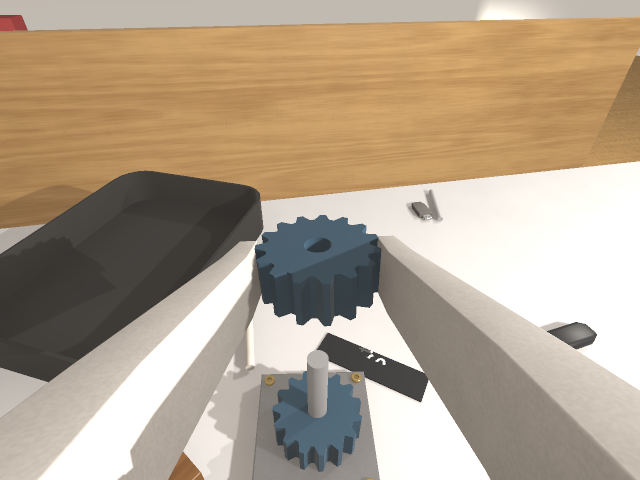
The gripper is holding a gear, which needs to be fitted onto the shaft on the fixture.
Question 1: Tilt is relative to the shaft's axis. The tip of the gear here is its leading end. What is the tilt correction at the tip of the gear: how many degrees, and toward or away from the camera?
5° away from the camera
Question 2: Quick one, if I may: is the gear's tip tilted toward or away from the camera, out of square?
Toward
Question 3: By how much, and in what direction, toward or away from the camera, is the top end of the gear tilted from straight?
5° away from the camera
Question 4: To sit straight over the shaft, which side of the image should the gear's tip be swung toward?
Left
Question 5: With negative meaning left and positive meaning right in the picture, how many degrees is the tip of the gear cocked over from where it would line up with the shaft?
2°
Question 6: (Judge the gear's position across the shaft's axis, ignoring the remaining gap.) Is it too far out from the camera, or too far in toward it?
Too far out from the camera, 7 mm.
